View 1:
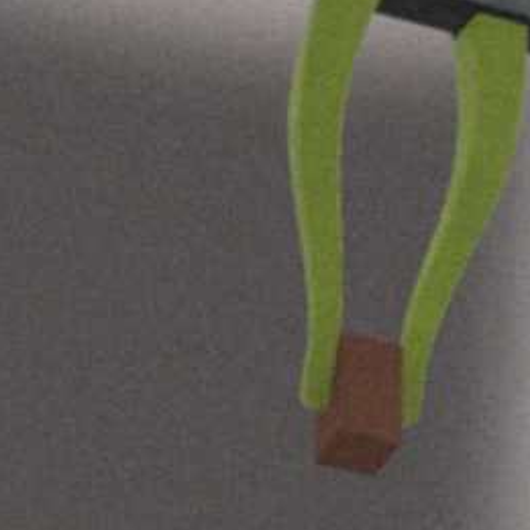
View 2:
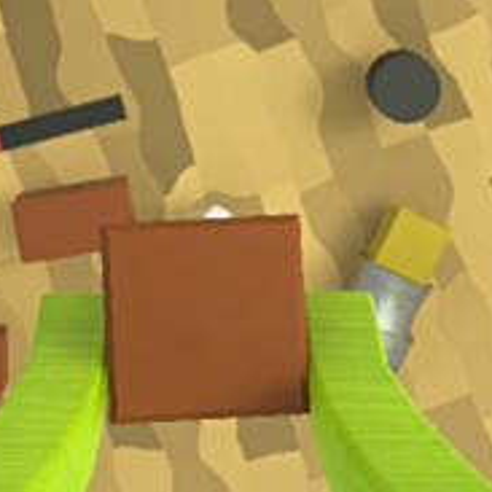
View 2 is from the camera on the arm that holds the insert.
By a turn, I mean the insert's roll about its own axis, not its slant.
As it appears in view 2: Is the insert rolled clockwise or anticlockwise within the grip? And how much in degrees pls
Anticlockwise, 3°
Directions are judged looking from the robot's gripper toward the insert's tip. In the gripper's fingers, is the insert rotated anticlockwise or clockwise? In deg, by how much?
Anticlockwise, 3°
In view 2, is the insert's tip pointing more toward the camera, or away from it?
Away
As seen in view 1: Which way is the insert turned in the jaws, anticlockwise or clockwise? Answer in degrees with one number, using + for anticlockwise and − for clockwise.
-3
